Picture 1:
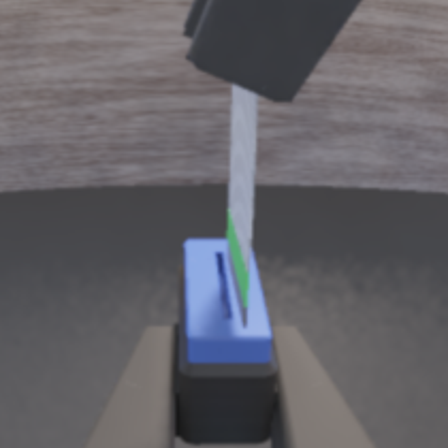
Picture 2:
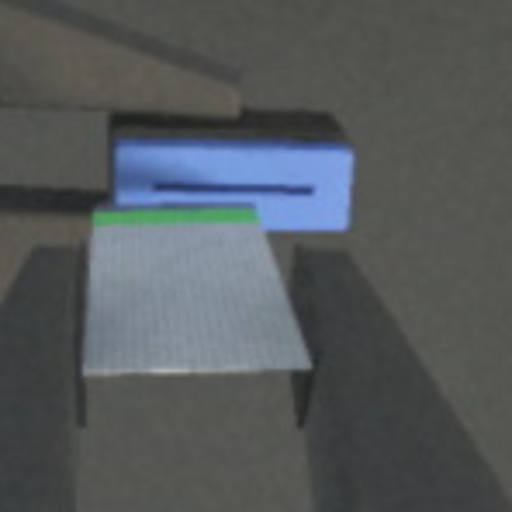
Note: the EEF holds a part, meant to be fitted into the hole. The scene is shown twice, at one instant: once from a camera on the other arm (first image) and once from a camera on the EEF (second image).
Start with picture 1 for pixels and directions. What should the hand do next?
Shift the part 0.24 cm left and 0.99 cm away from the camera. Then slide it straight in.
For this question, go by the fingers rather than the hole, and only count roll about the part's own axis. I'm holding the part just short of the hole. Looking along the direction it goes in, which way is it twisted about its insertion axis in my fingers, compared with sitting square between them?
Counterclockwise
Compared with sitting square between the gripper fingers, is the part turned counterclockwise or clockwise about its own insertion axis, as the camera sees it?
Counterclockwise
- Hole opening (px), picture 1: (223, 281)
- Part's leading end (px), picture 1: (235, 289)
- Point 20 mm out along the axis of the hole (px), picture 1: (226, 182)
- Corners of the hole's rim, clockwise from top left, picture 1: (215, 251), (222, 251), (232, 318), (223, 318)
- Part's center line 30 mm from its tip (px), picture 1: (242, 121)
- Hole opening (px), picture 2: (234, 189)
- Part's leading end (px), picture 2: (174, 204)
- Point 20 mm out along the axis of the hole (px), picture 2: (247, 230)
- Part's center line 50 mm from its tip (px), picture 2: (193, 336)
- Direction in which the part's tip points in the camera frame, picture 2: [0.03, -0.47, 0.88]
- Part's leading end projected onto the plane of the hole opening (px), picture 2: (173, 196)
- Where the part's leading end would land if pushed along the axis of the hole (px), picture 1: (234, 308)
